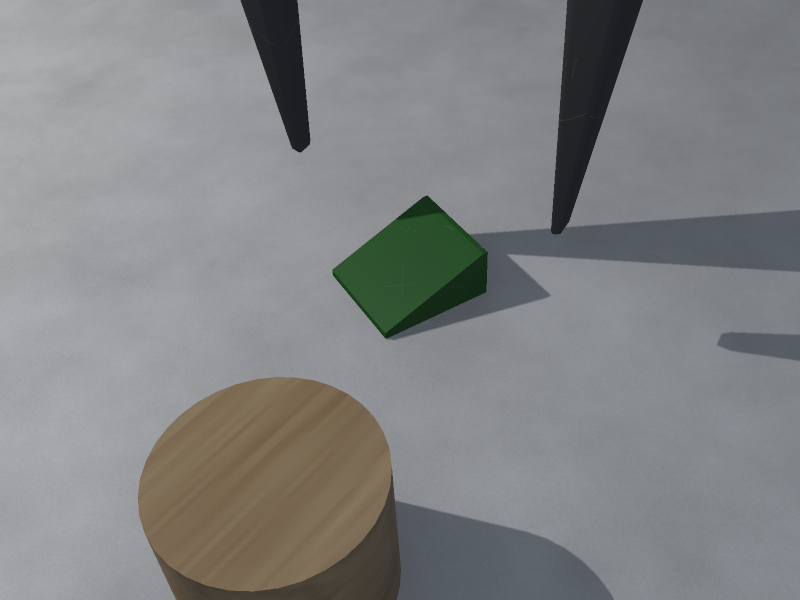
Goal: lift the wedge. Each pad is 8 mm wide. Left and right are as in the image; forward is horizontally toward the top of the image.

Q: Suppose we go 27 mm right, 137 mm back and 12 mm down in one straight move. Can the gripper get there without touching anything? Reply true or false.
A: false
